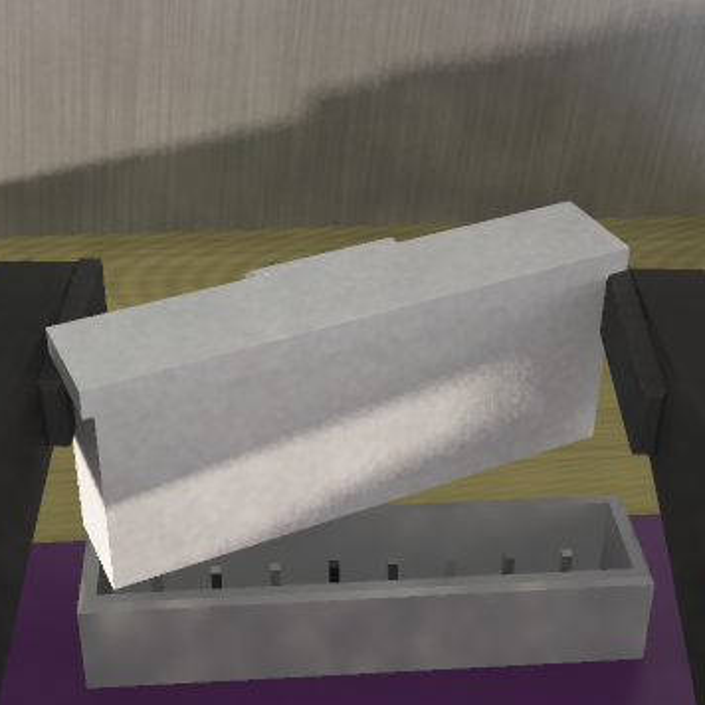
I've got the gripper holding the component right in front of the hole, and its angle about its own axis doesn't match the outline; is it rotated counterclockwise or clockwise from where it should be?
It's rotated 21° counterclockwise from where it should be.
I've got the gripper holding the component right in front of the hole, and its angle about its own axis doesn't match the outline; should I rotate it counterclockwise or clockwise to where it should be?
Rotate it 21° clockwise.
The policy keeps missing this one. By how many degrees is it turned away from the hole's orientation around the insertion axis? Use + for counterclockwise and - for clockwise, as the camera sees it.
21°
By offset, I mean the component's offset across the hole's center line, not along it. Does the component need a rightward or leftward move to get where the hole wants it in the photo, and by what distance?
Rightward, 1.1 mm
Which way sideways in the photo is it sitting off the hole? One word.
left
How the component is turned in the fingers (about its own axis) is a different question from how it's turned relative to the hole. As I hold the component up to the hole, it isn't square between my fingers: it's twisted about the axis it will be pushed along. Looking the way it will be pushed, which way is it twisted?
Counterclockwise
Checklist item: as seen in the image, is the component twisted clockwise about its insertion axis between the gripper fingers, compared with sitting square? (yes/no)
No
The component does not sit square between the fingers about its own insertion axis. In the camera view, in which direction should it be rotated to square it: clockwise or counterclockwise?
Clockwise
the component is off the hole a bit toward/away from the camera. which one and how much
away, 2.2 mm
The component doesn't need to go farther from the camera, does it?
No, it doesn't.
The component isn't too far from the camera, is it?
Yes, it is.
